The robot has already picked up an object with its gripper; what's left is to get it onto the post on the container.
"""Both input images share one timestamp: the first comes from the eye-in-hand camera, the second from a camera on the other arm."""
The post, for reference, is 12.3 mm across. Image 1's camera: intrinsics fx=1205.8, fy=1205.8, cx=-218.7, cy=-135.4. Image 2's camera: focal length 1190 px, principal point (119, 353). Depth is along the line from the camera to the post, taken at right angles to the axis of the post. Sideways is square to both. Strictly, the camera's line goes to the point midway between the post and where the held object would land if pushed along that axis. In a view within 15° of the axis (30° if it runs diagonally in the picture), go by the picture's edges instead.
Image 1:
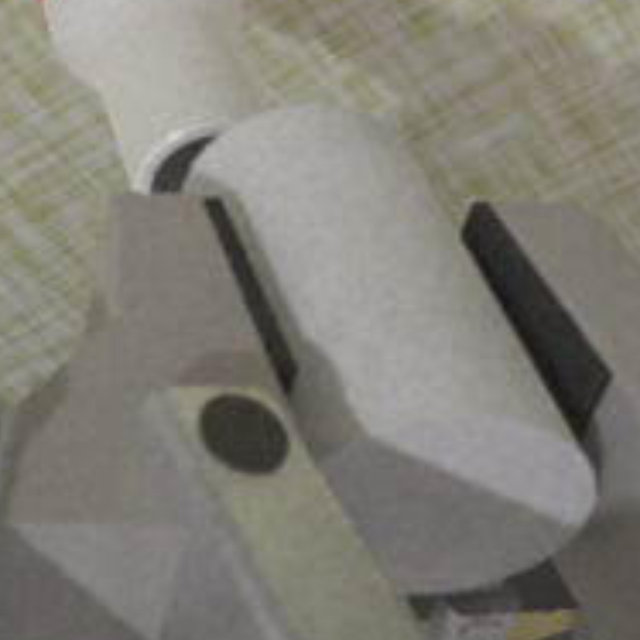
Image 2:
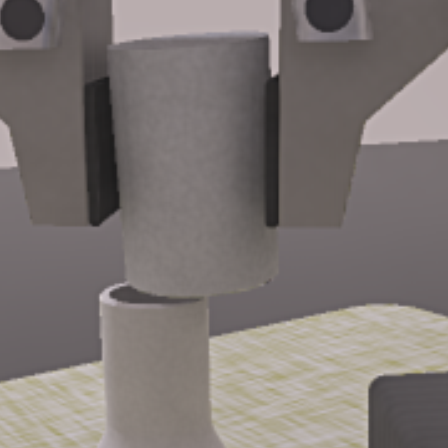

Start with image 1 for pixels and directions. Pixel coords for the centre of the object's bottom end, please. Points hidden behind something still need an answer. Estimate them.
(295, 187)
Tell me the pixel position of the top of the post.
(215, 183)
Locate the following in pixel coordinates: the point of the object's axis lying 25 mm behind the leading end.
(432, 498)
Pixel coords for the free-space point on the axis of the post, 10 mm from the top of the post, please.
(257, 282)
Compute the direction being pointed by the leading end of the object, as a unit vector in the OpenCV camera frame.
[0.05, -0.50, 0.87]
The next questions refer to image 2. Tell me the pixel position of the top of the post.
(153, 292)
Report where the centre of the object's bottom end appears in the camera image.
(202, 276)
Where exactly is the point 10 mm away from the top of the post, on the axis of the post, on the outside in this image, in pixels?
(149, 204)
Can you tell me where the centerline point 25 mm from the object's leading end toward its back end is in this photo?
(187, 47)
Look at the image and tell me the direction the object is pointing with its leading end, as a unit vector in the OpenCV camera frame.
[0.08, 0.94, 0.32]
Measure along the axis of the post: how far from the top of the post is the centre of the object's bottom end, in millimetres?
2 mm
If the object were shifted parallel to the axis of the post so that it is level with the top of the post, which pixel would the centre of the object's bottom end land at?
(202, 289)
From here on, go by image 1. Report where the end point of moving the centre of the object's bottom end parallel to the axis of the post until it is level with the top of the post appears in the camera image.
(288, 173)
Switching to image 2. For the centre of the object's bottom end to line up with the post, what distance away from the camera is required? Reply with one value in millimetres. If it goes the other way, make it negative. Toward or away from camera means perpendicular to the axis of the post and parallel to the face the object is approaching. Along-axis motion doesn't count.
0
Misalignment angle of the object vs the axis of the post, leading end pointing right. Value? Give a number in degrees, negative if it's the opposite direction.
2
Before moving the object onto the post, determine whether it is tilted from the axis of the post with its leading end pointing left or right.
Right
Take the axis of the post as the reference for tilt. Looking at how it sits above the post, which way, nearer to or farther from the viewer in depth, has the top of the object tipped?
Toward the viewer
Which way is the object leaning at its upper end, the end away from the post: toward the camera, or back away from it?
Toward the camera
